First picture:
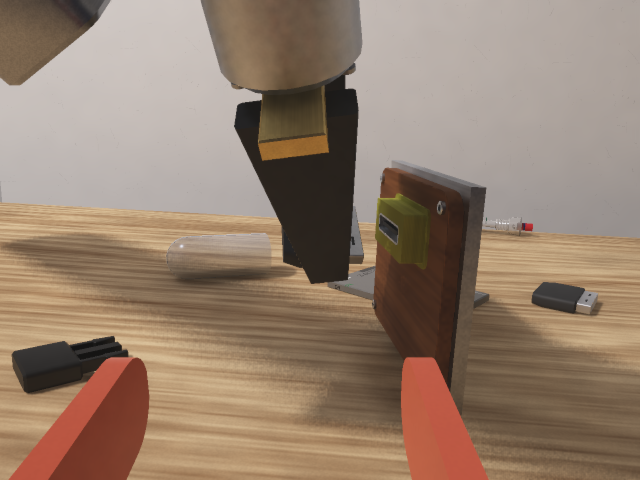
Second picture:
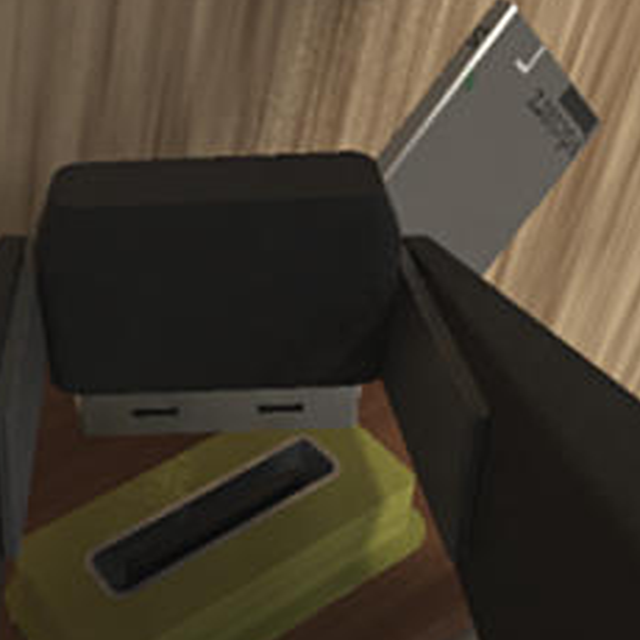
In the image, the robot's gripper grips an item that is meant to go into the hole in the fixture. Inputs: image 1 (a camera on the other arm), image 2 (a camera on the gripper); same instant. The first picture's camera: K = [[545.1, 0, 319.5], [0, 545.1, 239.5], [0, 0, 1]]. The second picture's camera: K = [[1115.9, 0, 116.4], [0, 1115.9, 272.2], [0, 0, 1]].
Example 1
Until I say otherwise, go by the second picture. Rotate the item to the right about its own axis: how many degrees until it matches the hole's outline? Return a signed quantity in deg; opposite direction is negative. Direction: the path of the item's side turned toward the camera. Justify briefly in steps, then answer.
Across its leading end, its midline runs from (79, 419) to (354, 410)
Matched to the hole, that would run from (99, 476) to (322, 358)
So it's rolled about 33° to the left
Final answer: 33
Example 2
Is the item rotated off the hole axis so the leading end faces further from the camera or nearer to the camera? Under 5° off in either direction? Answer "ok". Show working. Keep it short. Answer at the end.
If it were straight, the item would be seen about 43° from end-on
It's seen about 42° from end-on
Its tail end leans 43 - 42 = 1° nearer to the camera, so its leading end points further from the camera
Final answer: ok
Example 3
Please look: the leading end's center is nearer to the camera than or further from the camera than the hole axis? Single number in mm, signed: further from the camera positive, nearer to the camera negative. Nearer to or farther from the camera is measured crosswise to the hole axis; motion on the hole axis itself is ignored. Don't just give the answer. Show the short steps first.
The second picture: leading end at (216, 414), hole at (216, 512)
The first picture: leading end at (358, 234), hole at (388, 228)
Let g be the gap along the axis, d the offset away from the second picture's camera, and s the offset to the right in the second picture
s ≈ 0.1 mm
In the second picture it looks 10.1 mm out along the axis: 0.62 g + 0.78 d = 10.1
In the first picture it looks 11.8 mm out along the axis: 0.97 g + 0.18 d + 0.17 s = 11.8
Solving: g = 11.4 mm, d = 3.9 mm
Final answer: 3.9
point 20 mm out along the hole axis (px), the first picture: (338, 227)
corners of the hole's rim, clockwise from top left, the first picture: (380, 214), (398, 228), (397, 243), (379, 227)
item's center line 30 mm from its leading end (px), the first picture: (284, 231)
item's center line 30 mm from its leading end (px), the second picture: (214, 184)
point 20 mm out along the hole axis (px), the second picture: (214, 383)
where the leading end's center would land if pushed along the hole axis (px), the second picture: (217, 485)
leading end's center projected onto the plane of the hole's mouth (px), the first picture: (386, 234)
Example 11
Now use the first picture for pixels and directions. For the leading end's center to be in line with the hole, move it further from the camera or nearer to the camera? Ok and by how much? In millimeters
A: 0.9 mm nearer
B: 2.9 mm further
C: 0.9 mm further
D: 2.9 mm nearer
D
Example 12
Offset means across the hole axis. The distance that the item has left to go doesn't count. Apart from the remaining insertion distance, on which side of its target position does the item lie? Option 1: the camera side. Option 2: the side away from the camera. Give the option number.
2
